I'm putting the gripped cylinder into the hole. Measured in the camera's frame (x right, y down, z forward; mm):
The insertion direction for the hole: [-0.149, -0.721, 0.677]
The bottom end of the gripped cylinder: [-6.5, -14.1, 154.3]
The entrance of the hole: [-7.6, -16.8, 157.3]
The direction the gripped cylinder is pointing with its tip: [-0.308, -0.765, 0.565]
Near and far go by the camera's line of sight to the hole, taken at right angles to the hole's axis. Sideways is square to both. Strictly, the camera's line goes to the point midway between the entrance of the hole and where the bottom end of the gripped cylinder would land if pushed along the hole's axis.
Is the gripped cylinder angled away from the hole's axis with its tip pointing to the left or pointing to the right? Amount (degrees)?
left, 9°
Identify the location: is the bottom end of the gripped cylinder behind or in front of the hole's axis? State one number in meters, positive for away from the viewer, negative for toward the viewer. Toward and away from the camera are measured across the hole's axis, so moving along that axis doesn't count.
-0.0003
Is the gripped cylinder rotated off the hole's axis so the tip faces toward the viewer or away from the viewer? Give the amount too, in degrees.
toward, 7°
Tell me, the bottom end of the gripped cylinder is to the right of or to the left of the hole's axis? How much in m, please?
right, 0.0005 m
